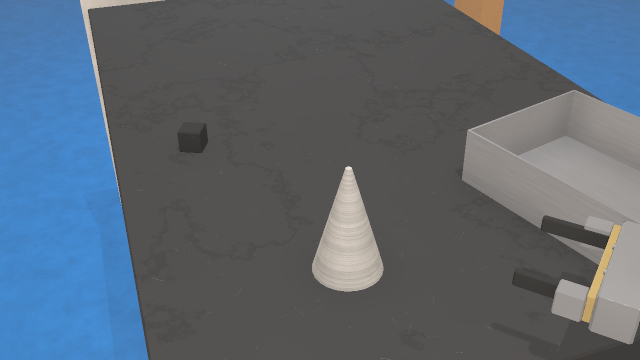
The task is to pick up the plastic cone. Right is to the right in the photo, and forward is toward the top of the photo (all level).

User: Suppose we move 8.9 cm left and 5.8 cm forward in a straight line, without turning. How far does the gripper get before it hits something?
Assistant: All the way
